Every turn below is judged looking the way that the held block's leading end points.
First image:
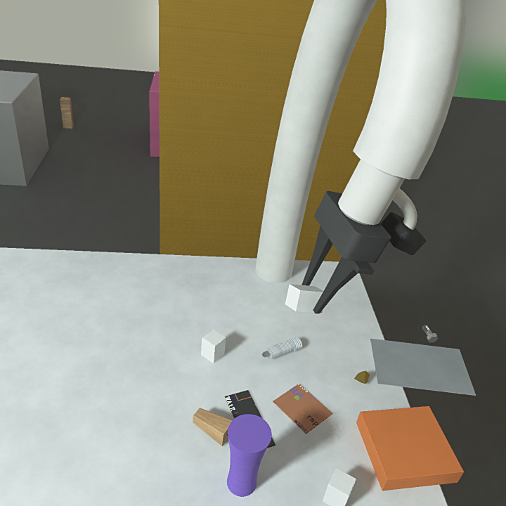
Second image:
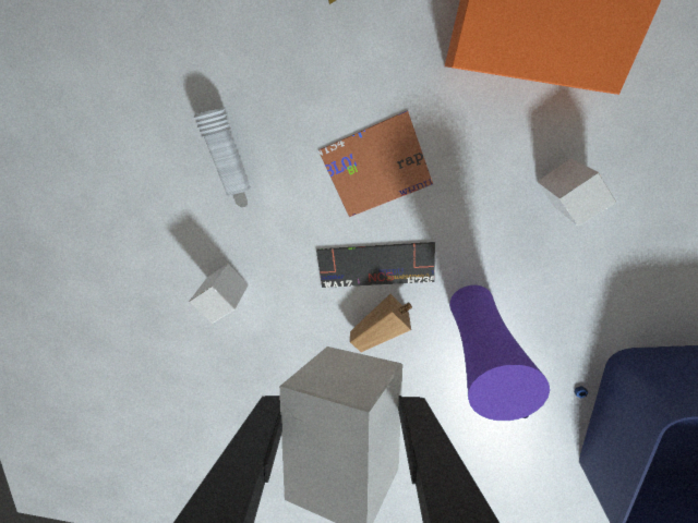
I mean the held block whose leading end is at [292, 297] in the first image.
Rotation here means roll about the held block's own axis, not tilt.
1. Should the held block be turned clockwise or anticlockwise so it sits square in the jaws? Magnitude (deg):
25° anticlockwise

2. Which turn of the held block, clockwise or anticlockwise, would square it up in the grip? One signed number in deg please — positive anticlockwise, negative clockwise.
+25

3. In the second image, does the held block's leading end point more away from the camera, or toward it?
away
